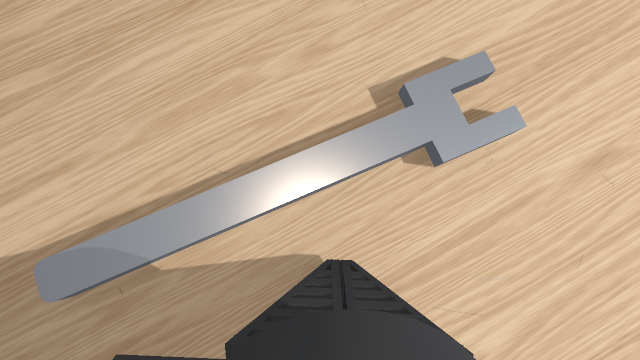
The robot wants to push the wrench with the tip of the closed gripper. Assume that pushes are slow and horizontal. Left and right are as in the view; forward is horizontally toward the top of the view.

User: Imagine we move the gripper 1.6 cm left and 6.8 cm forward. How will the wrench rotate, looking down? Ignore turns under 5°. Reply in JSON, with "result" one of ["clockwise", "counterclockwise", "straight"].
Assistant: {"result": "counterclockwise"}

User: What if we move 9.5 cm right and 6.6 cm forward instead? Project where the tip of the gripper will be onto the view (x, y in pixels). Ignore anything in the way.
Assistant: (533, 136)

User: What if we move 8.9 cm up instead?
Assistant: (370, 344)
